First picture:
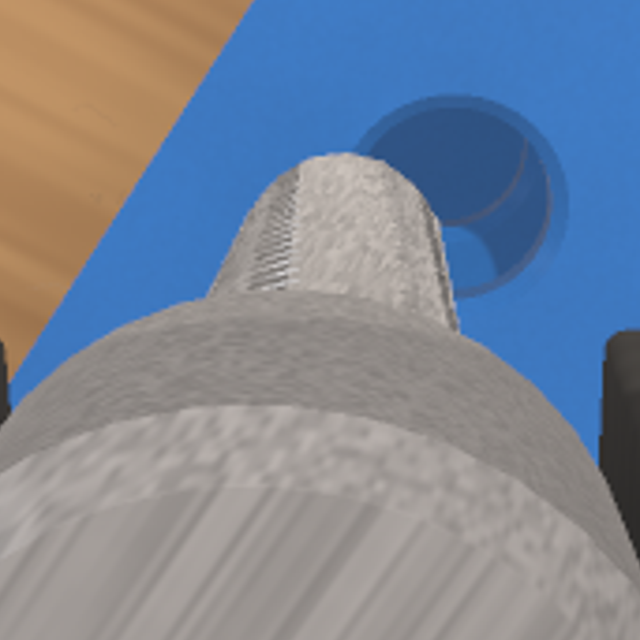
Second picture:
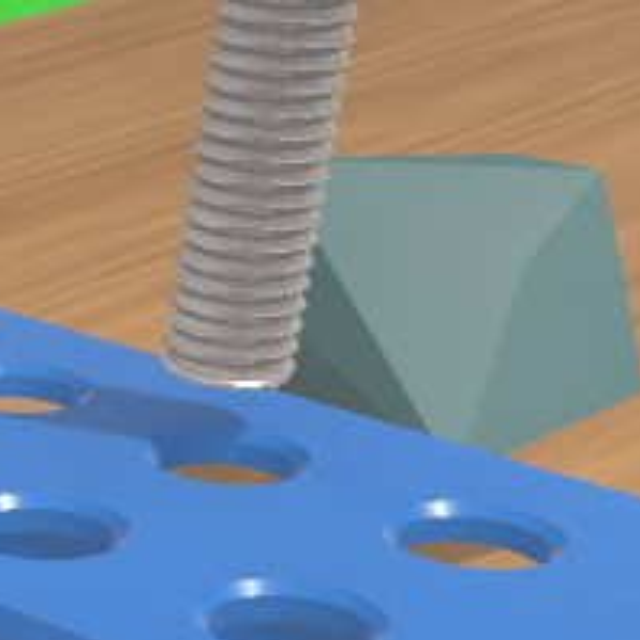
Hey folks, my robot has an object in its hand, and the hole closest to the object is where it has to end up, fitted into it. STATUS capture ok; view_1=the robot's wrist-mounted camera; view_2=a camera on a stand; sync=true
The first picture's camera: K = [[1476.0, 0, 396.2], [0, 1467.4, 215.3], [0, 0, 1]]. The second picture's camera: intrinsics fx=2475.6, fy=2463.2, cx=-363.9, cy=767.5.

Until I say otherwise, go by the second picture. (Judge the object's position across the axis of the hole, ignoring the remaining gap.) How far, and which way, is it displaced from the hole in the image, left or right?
1 mm left
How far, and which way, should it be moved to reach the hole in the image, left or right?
1 mm right
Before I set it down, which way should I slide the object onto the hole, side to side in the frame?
Right
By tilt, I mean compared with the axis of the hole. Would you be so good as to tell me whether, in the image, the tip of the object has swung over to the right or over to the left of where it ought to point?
It has swung 3.2° over to the left.
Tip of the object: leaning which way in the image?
Left
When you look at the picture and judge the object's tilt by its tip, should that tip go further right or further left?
The tip should go further right.
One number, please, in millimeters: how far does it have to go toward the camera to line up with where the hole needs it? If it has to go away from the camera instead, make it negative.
+9 mm
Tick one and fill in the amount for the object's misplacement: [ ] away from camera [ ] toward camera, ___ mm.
Away from camera, 9 mm
